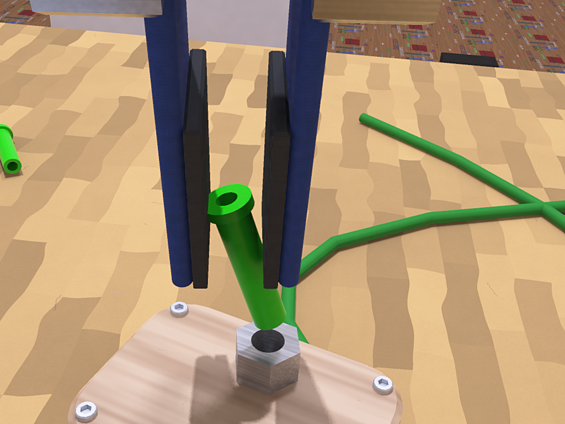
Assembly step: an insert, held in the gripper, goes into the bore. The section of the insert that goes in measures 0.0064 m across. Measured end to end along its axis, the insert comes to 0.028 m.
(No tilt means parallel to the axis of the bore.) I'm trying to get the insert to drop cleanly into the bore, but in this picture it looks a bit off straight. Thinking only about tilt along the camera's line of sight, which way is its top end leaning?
Toward the camera
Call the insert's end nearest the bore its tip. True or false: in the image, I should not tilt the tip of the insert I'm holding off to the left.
False
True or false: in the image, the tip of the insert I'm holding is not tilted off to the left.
True
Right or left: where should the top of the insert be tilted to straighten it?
right
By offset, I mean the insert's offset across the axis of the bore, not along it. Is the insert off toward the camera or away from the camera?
toward the camera
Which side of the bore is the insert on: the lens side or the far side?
the lens side
